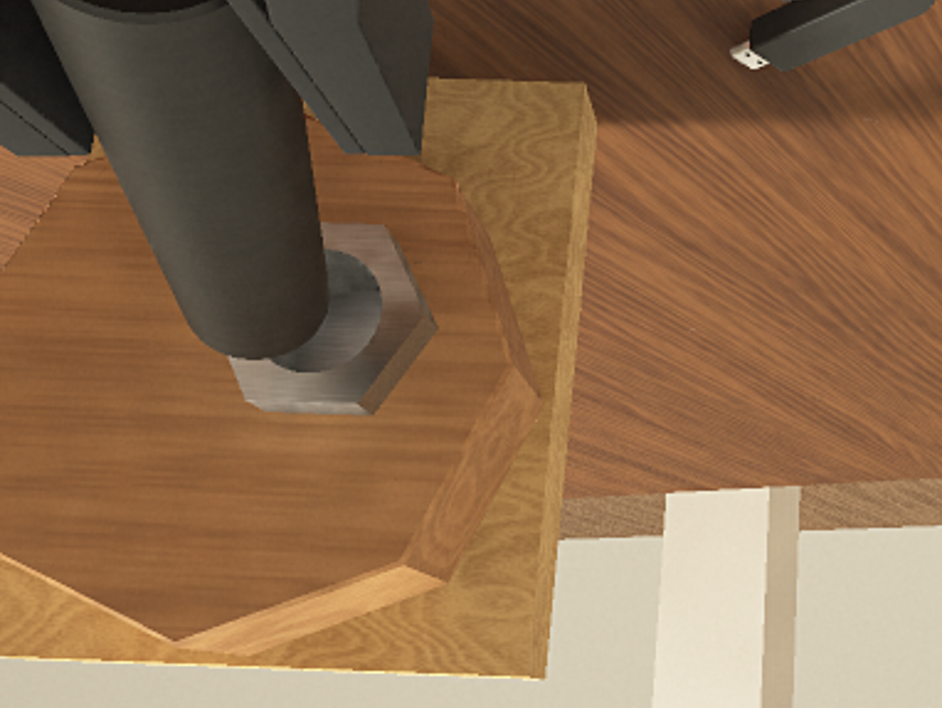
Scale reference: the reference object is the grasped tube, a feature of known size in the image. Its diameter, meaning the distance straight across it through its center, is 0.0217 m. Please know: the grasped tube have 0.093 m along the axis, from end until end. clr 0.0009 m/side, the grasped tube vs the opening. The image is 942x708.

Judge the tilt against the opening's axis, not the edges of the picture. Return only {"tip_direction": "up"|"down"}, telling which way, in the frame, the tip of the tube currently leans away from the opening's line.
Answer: {"tip_direction": "down"}
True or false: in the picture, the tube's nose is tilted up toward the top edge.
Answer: False
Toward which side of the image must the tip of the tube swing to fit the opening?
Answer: Right
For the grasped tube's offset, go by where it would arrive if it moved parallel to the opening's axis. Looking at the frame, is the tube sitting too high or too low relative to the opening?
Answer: Too low
